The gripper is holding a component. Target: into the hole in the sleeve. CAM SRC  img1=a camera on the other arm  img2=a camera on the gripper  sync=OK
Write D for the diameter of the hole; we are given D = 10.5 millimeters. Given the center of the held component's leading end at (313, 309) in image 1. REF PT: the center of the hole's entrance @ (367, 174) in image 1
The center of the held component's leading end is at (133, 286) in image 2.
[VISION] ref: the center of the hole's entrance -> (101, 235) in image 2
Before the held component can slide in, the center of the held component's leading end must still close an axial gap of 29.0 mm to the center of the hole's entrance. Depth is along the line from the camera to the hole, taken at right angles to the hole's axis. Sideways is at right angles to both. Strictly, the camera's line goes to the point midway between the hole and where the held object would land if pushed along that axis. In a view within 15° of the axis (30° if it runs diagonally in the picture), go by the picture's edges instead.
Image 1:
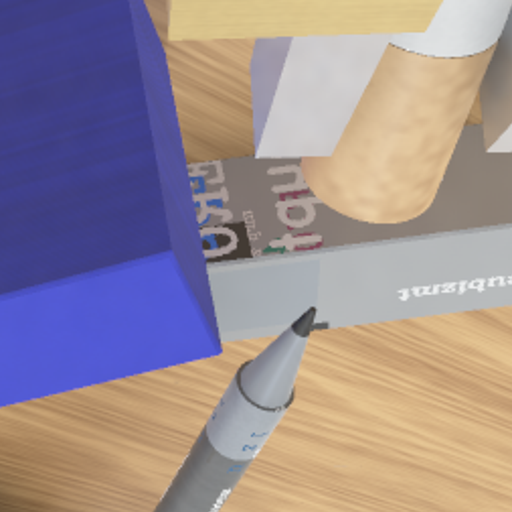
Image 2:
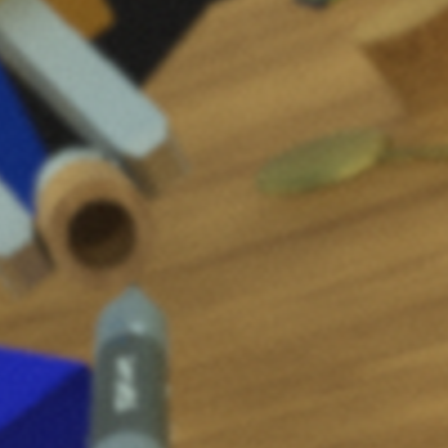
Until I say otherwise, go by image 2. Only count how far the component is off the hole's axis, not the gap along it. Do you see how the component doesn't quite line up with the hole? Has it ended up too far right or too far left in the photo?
It's ended up too far right.
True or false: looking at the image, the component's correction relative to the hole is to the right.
False
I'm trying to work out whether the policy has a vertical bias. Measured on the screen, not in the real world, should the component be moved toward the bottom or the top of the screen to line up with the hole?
Top
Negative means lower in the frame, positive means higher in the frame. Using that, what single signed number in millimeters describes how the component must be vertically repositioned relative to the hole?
+2 mm
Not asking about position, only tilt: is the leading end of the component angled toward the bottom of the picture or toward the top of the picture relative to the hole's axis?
up
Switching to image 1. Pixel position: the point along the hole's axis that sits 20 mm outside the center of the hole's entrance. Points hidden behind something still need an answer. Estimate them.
(329, 282)
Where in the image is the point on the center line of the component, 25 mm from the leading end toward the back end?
(251, 406)
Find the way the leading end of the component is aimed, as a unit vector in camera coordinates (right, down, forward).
[0.21, -0.68, -0.70]
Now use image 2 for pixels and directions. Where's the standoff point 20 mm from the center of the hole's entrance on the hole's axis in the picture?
(114, 257)
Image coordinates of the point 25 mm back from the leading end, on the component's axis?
(132, 346)
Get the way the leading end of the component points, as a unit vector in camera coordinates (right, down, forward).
[0.01, -0.49, 0.87]
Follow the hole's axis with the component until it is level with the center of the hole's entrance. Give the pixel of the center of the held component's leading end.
(114, 250)
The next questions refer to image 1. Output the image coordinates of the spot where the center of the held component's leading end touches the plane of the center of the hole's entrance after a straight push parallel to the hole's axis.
(366, 157)
